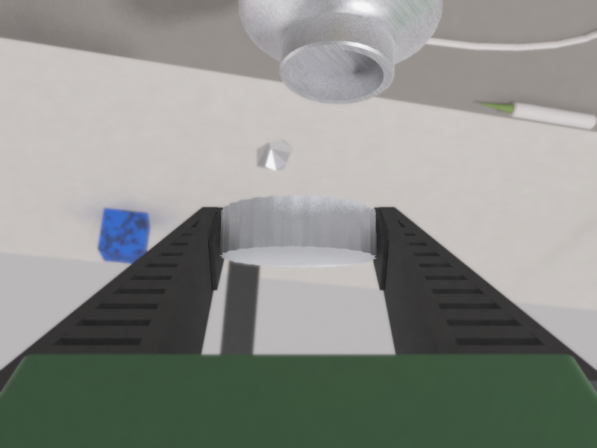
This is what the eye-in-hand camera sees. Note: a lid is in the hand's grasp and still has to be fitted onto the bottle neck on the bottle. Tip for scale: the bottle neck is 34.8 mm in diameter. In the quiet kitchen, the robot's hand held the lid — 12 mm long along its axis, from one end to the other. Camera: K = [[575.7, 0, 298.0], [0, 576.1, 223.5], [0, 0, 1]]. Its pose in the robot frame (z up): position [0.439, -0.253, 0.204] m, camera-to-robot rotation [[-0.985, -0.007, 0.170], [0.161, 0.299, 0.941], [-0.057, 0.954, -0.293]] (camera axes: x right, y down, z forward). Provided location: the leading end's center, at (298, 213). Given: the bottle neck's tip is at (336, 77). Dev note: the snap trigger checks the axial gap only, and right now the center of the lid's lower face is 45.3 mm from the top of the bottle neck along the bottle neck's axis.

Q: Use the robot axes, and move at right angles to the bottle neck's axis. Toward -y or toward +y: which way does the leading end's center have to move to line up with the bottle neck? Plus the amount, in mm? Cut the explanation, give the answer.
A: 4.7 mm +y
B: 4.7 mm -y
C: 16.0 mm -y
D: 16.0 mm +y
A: A
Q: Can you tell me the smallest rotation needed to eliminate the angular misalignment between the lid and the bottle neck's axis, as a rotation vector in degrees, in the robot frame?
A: [6, 2, 0]
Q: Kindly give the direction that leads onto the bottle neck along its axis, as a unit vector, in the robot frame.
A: [0.00, 0.00, -1.00]
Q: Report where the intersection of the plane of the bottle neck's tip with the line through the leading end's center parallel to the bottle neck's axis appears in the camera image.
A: (307, 69)
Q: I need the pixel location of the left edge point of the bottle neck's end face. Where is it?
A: (281, 74)
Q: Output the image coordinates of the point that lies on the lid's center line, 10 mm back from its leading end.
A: (298, 249)
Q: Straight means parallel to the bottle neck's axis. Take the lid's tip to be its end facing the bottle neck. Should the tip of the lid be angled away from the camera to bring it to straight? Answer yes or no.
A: yes
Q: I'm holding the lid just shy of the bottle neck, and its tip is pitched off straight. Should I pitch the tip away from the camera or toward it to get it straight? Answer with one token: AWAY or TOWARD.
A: AWAY
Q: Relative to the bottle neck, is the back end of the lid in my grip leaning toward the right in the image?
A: Yes
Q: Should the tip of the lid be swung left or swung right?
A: It should be swung right.
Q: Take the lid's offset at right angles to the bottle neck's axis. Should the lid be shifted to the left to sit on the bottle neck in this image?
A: No
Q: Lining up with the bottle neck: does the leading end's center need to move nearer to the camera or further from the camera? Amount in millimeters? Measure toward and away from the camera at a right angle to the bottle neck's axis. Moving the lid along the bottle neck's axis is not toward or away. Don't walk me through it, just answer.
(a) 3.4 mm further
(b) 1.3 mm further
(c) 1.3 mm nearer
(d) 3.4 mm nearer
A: a
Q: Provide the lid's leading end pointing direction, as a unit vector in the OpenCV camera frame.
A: [0.01, -0.98, 0.19]
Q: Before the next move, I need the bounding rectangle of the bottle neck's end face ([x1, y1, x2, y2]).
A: [281, 44, 391, 104]
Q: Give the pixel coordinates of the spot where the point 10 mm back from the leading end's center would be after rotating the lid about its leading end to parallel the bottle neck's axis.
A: (296, 248)
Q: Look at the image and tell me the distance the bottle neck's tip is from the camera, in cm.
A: 18.1 cm
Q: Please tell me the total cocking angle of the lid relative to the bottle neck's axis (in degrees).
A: 7
